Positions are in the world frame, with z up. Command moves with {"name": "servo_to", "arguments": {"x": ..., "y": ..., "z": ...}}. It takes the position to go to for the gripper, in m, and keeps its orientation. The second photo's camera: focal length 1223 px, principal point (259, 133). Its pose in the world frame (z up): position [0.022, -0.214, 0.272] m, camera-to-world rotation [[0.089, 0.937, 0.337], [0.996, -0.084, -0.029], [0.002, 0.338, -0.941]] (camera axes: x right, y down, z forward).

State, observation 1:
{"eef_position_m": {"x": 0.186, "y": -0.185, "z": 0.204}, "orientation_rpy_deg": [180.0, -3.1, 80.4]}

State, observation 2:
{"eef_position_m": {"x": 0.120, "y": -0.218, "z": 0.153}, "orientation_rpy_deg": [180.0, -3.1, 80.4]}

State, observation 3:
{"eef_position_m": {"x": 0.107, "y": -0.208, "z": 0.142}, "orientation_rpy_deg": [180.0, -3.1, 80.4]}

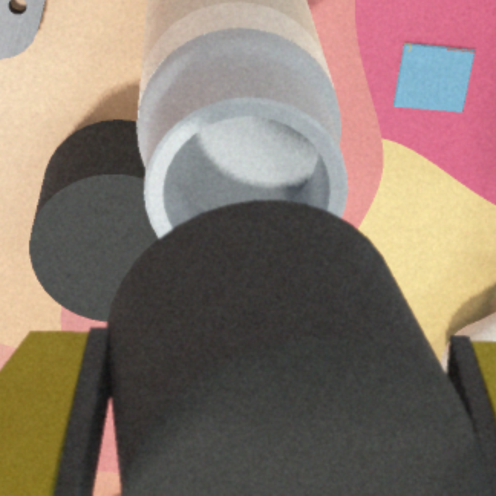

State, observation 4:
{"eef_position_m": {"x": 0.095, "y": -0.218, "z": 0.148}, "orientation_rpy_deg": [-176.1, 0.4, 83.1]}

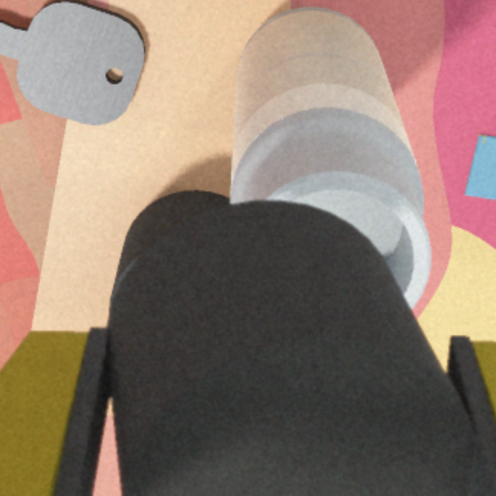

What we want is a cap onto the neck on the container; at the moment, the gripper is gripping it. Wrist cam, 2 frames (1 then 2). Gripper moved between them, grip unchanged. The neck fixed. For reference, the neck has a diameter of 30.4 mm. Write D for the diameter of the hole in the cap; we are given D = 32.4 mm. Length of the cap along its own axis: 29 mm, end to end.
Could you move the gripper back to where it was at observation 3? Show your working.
Now at {"x": 0.095, "y": -0.218, "z": 0.148}
Move by {"x": 0.012, "y": 0.010, "z": -0.006}
x: 0.095 + 0.012 = 0.107
y: -0.218 + 0.010 = -0.208
z: 0.148 - 0.006 = 0.142
Answer: {"name": "servo_to", "arguments": {"x": 0.107, "y": -0.208, "z": 0.142}}
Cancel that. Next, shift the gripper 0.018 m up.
{"name": "servo_to", "arguments": {"x": 0.095, "y": -0.218, "z": 0.166}}
